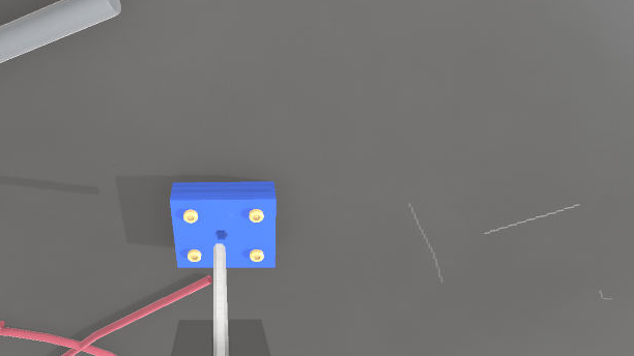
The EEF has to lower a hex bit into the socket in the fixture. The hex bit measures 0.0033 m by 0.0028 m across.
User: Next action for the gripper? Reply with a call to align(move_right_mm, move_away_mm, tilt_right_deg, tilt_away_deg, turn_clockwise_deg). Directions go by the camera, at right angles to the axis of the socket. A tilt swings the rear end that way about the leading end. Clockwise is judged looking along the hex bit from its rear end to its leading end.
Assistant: align(0.3, 4.7, -2, 1, -2)
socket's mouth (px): (221, 234)
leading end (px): (219, 247)
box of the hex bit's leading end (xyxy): [213, 243, 225, 251]
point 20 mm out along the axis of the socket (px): (218, 295)
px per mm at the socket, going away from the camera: 2.5
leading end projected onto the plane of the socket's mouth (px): (220, 222)
